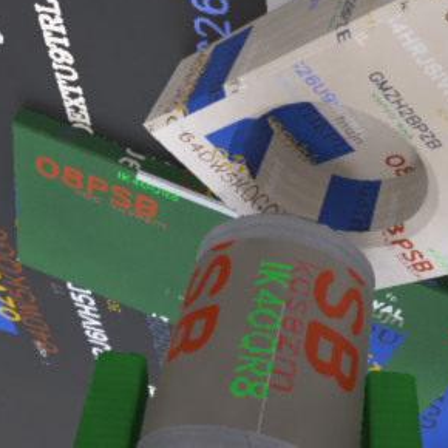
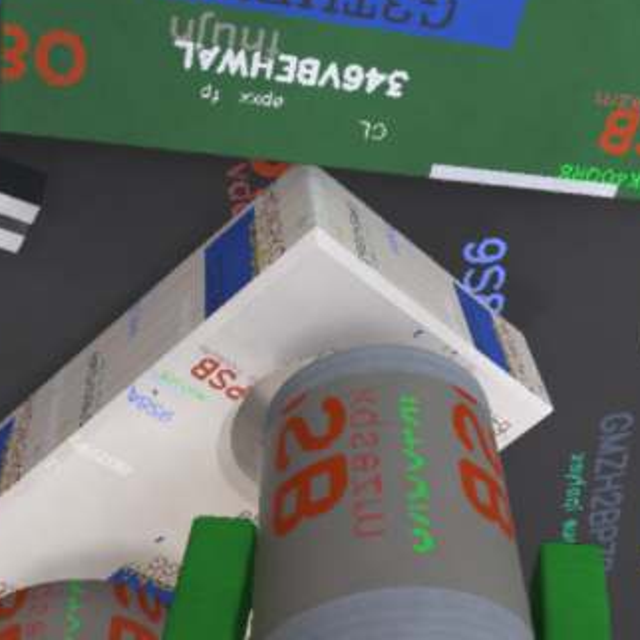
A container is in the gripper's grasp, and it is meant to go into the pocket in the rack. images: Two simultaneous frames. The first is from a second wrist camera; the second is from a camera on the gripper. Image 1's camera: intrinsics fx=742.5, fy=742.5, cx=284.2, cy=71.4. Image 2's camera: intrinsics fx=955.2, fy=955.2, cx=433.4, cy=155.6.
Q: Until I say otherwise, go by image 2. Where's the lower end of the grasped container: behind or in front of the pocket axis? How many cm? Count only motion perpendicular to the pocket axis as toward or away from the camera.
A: 1.3 cm in front
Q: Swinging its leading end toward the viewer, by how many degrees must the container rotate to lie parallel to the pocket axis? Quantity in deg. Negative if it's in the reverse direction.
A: -1
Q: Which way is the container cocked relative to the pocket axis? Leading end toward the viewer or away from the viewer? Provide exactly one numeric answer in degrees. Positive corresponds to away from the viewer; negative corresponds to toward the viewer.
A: -1
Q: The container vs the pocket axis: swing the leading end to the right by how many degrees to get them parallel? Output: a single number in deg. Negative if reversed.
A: -6
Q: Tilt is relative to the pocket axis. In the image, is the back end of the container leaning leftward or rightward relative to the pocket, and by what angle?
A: Leftward, 6°
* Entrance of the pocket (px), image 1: (330,180)
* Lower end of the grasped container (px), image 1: (287,262)
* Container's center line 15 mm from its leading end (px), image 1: (271,340)
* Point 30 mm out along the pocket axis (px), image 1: (280,340)
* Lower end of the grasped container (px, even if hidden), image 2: (377,415)
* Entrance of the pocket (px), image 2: (339,439)
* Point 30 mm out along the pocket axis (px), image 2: (366,621)
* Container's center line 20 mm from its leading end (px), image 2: (385,543)
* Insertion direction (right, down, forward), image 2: [-0.20, -0.52, 0.83]
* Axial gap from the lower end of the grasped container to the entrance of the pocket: 0.9 cm
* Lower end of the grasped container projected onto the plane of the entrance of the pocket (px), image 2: (368,370)
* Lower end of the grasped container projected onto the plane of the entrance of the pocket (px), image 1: (301,222)
